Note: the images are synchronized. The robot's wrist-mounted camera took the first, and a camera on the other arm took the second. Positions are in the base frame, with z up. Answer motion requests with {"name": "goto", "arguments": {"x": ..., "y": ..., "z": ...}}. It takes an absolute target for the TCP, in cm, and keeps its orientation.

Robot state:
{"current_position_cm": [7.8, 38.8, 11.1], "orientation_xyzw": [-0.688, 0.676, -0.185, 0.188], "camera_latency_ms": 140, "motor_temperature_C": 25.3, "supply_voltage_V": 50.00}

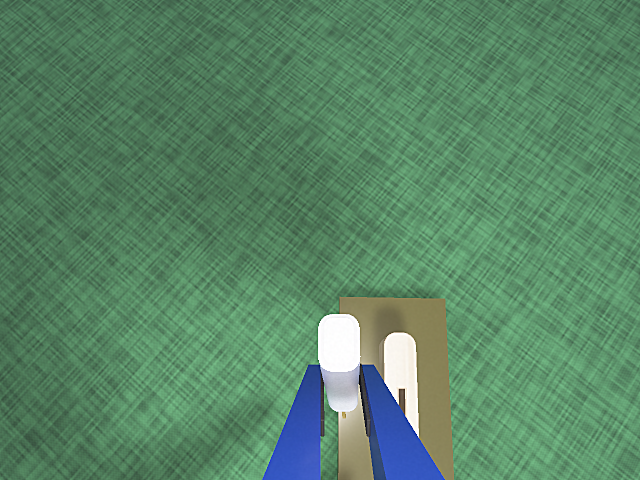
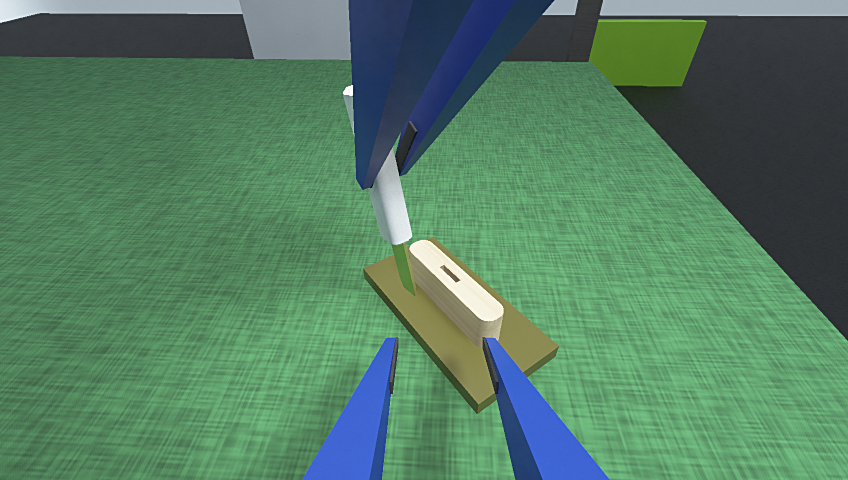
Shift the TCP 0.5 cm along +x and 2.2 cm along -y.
{"name": "goto", "arguments": {"x": 8.3, "y": 36.6, "z": 11.1}}
